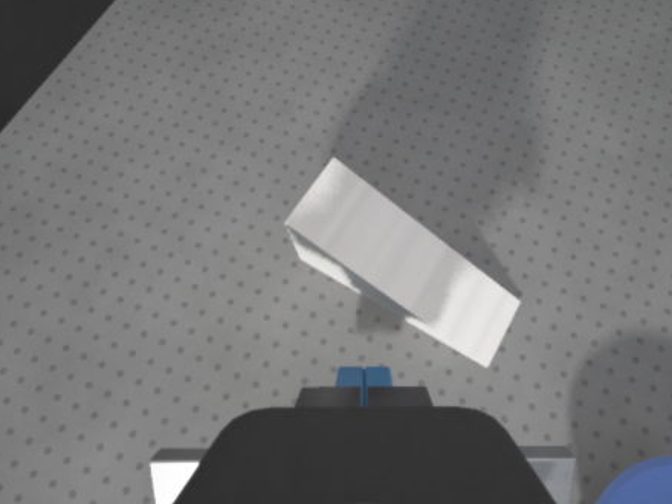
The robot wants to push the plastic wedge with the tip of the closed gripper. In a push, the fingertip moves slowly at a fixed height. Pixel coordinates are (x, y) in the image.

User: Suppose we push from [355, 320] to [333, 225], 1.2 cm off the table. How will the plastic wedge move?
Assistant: It slides, and turns clockwise by about 25° (seen from above).
